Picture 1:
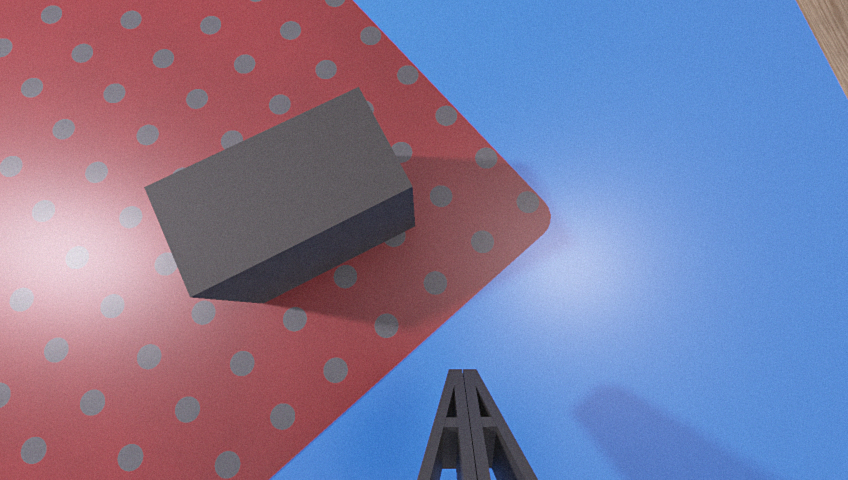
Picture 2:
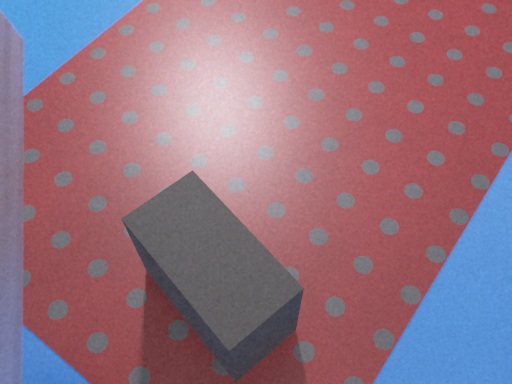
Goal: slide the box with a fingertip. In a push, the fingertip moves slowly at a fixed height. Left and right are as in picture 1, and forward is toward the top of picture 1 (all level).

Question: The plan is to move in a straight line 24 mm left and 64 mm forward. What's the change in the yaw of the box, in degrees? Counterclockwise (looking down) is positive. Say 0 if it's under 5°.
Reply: 30

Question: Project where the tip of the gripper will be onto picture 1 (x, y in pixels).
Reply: [371, 147]

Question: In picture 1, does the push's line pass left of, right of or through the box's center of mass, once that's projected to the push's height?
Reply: Right of it

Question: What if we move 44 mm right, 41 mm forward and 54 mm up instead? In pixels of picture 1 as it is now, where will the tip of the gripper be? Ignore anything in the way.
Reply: [796, 149]

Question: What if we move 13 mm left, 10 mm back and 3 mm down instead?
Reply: [411, 427]

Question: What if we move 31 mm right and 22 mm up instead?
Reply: [626, 404]

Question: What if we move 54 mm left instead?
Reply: [248, 387]
